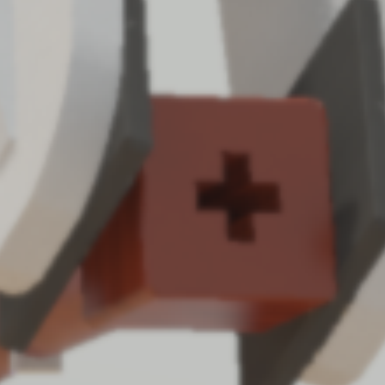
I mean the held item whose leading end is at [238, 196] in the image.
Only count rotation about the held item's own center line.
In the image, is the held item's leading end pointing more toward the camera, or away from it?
Toward
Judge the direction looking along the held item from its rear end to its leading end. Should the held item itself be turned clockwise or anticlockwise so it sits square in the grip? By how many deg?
16° anticlockwise
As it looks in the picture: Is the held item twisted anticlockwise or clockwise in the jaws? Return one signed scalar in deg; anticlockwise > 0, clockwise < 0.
+16
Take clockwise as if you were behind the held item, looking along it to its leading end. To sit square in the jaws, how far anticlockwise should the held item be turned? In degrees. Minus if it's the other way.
+16
